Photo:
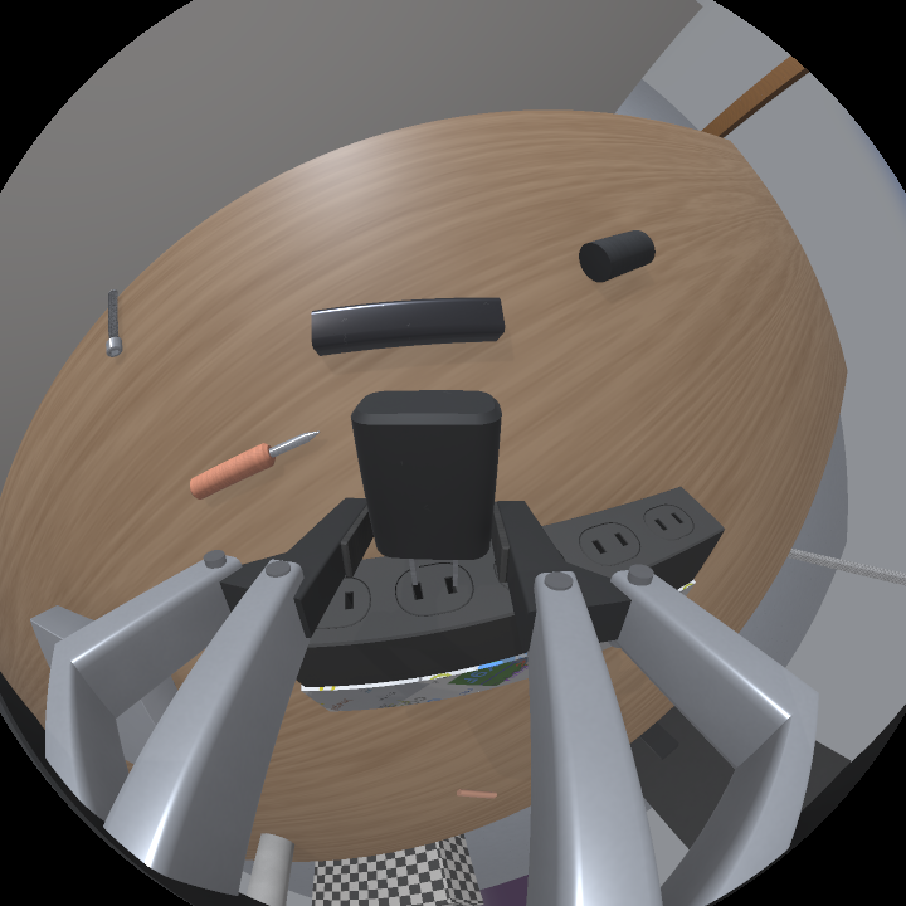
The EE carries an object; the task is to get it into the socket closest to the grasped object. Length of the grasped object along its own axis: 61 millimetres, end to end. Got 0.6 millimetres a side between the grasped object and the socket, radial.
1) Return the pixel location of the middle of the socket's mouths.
(434, 588)
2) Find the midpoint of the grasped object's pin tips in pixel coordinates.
(435, 578)
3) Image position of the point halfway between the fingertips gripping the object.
(433, 515)
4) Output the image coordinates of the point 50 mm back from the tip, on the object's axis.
(427, 444)
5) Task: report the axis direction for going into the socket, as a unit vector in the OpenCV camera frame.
[0.04, 0.85, 0.53]
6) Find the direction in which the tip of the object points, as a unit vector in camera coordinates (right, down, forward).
[0.00, 0.85, 0.52]
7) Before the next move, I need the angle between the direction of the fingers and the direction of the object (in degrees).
71°
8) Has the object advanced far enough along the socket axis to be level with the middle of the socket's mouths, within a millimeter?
No
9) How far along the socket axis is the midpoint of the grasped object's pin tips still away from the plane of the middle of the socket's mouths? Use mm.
17 mm
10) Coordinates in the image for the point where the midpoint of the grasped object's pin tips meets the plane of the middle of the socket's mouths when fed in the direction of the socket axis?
(439, 605)
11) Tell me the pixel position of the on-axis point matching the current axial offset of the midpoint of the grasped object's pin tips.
(430, 560)
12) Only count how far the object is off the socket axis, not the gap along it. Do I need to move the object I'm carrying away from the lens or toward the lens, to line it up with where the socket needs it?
I need to move it away from the lens.
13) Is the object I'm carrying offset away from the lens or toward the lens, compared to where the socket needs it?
It's offset toward the lens.
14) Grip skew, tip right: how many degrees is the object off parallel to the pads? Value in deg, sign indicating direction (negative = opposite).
0
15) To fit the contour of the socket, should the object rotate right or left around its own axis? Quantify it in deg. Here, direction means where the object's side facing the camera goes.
Right, 14°
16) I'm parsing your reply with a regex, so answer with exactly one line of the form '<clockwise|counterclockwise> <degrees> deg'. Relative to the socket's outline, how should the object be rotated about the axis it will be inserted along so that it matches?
counterclockwise 14 deg
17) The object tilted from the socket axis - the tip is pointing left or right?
Left
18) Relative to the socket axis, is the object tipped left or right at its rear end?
Right
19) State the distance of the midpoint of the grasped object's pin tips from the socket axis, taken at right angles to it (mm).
8 mm
